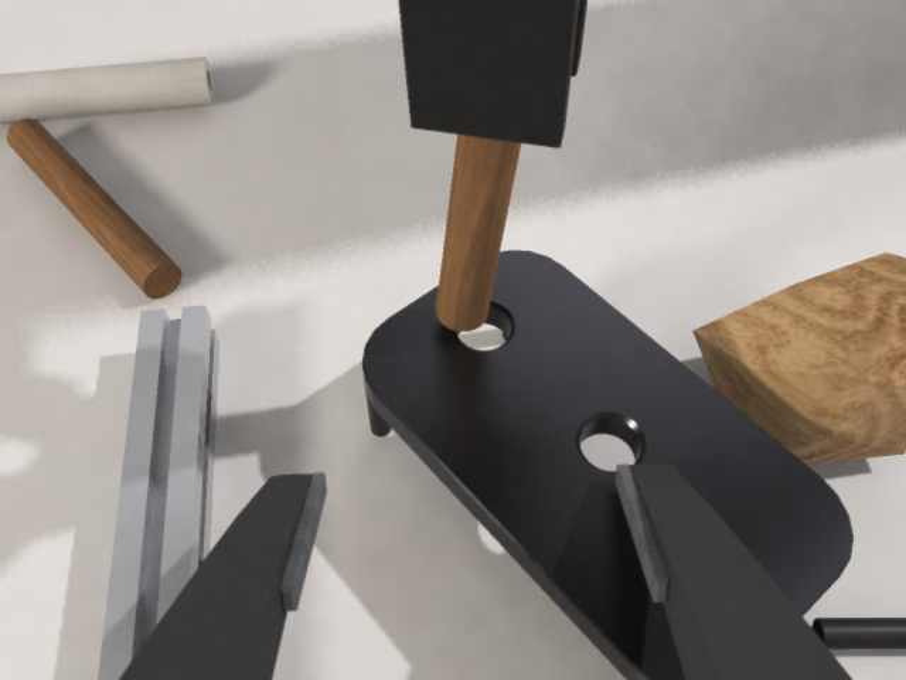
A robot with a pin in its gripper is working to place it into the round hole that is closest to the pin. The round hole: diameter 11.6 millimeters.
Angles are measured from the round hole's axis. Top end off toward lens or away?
away
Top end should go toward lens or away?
toward
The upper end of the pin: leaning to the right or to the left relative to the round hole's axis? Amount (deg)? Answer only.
5 degrees right
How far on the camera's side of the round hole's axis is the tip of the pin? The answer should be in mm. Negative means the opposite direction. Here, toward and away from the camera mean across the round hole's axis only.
-1
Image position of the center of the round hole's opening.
(483, 325)
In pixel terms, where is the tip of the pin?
(461, 311)
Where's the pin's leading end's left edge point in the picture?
(435, 308)
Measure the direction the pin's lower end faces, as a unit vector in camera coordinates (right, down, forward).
[-0.10, 0.62, 0.78]
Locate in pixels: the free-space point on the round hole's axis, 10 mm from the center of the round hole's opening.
(485, 295)
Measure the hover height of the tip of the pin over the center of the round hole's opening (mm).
4
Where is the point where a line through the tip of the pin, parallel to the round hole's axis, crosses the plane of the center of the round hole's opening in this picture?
(461, 322)
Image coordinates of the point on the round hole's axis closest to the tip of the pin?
(484, 314)
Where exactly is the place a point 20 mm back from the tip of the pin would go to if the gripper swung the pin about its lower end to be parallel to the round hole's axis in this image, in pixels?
(463, 245)
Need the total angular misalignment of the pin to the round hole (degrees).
6
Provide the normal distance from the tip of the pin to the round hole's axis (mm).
5
